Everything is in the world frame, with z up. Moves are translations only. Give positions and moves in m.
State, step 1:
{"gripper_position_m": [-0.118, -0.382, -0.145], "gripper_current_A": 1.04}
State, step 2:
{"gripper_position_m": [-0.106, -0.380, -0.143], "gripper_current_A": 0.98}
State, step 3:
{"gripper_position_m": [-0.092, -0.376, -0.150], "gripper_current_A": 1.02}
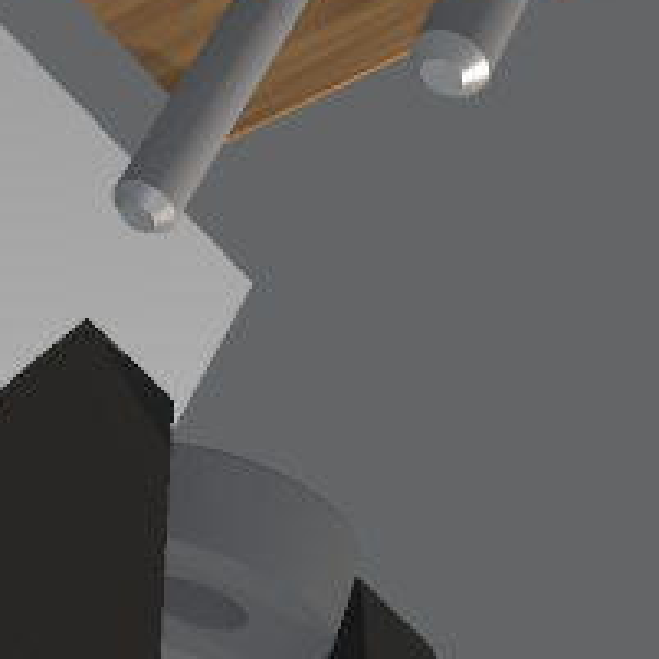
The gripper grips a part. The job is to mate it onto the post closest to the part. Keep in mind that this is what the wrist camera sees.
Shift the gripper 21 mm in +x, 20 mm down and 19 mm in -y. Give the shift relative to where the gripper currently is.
[0.021, -0.019, -0.020]
